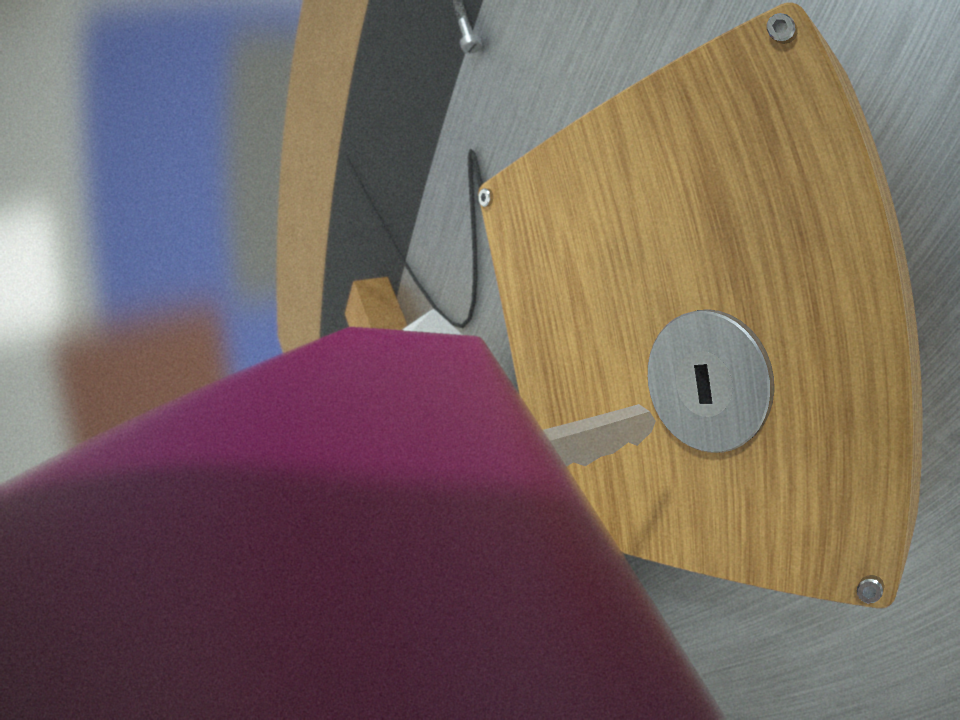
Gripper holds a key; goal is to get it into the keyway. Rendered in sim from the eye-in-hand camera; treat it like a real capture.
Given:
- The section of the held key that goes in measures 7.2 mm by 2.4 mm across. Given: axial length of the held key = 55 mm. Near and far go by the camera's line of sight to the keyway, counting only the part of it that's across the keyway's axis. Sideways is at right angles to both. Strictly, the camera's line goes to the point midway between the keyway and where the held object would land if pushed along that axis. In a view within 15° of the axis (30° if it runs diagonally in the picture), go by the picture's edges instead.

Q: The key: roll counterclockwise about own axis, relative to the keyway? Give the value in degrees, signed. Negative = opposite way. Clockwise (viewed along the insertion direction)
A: -30
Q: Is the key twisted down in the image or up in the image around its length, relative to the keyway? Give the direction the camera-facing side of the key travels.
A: Down
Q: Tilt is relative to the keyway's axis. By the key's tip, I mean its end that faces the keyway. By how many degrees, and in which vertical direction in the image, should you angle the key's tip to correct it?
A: 5° up
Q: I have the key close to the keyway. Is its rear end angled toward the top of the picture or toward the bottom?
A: Top
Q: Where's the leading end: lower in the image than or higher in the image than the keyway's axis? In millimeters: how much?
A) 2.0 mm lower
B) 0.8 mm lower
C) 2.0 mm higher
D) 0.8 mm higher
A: A
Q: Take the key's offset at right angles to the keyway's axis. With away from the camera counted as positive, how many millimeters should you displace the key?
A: -1.3 mm
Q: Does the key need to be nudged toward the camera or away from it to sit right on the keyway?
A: Toward it
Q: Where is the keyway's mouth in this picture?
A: [703, 384]
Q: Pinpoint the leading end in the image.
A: [648, 422]
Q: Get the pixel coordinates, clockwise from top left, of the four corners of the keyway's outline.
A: [693, 365], [707, 363], [712, 403], [699, 404]
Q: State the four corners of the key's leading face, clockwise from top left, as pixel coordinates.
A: [645, 413], [655, 421], [651, 431], [641, 424]
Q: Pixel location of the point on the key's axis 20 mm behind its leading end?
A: [560, 450]
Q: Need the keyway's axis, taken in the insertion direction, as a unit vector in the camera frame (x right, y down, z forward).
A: [0.83, -0.18, 0.53]
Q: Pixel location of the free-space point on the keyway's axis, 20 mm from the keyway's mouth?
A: [644, 411]
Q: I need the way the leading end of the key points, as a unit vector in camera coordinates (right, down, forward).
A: [0.85, -0.10, 0.52]
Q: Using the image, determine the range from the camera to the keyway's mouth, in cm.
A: 9.2 cm
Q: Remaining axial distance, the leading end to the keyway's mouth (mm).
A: 18.7 mm
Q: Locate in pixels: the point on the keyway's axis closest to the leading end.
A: [649, 409]
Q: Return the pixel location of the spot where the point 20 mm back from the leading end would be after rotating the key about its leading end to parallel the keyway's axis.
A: [563, 462]
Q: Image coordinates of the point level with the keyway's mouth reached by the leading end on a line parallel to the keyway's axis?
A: [702, 395]
